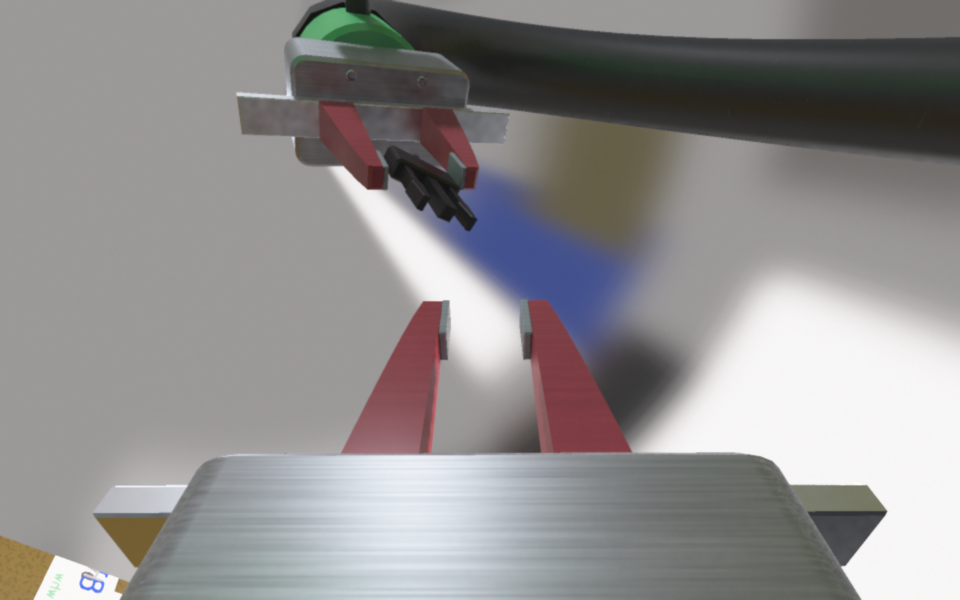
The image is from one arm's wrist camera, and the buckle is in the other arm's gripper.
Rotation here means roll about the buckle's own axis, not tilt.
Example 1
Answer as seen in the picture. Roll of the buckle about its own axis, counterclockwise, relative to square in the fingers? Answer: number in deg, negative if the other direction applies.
-25
